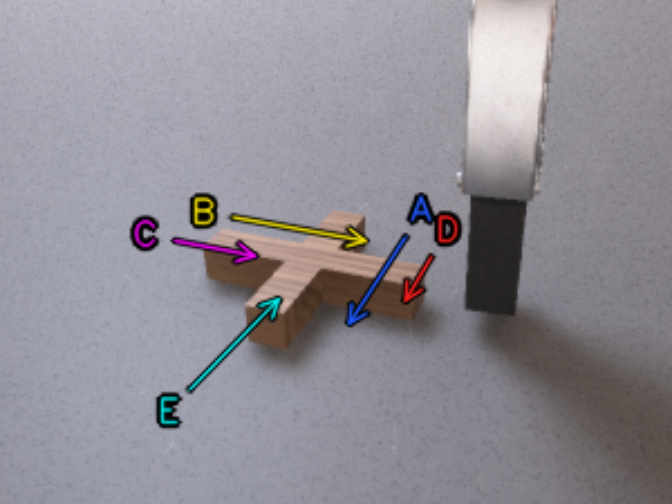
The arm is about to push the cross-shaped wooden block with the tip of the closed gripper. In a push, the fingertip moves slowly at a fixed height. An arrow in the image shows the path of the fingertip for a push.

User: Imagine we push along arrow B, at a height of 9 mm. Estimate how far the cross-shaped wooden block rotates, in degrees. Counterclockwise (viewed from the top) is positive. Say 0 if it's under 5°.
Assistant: -34
